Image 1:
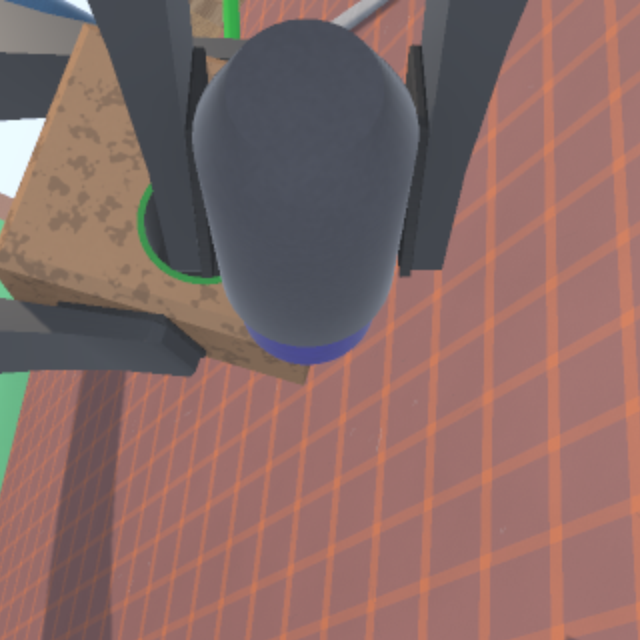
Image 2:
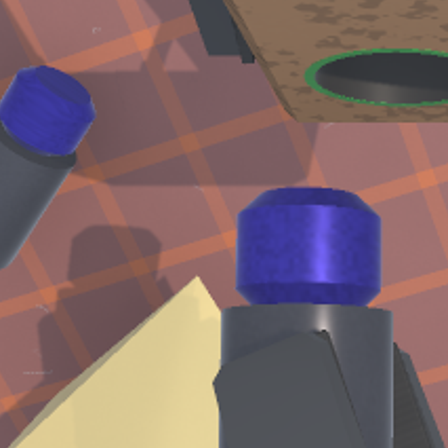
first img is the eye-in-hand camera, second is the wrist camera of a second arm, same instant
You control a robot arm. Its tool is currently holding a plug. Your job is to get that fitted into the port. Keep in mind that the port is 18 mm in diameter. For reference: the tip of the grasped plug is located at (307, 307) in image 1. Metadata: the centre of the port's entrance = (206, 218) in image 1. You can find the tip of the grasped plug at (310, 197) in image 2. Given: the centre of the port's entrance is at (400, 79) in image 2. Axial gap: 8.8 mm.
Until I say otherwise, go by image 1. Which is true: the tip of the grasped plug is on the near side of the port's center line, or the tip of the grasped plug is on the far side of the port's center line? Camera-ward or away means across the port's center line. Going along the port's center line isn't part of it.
near side
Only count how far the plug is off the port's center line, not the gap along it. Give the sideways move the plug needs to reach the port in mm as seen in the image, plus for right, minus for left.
-12.4 mm
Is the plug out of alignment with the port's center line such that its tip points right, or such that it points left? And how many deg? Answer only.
right, 0.5°
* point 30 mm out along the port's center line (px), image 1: (182, 102)
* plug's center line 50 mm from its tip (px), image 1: (304, 91)
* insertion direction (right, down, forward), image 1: [0.03, 0.21, 0.98]
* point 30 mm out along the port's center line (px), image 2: (399, 366)
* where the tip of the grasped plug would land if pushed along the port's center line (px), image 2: (311, 126)
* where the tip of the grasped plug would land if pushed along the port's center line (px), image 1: (307, 330)
